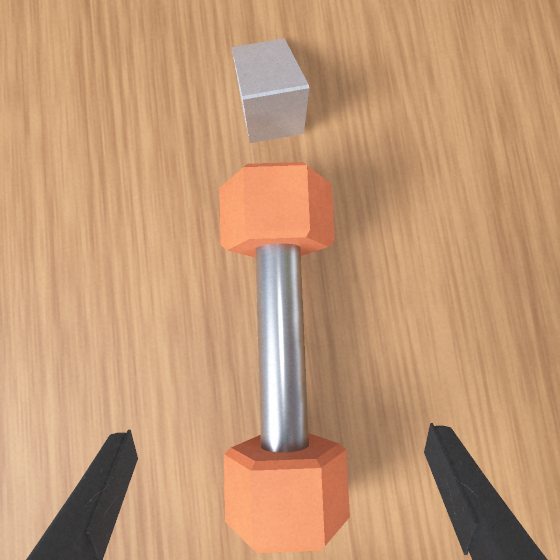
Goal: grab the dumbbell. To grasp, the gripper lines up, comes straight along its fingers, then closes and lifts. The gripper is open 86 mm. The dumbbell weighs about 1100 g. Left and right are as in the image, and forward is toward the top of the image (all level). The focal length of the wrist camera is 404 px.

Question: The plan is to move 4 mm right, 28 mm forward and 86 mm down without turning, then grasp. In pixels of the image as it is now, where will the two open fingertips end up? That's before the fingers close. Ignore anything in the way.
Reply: [204, 342] and [370, 338]

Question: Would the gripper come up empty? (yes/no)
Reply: no
